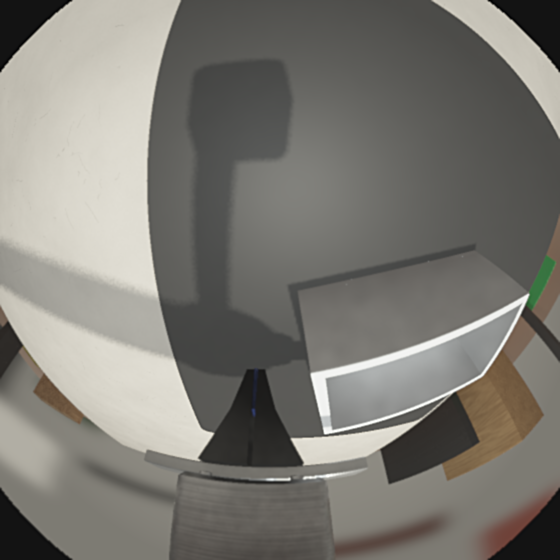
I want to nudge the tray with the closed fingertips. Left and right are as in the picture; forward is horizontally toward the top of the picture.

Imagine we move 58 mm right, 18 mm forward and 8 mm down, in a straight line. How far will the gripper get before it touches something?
About 16 mm

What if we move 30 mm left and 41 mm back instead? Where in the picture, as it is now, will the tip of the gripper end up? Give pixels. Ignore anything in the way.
[219, 402]

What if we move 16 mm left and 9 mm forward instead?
[224, 362]
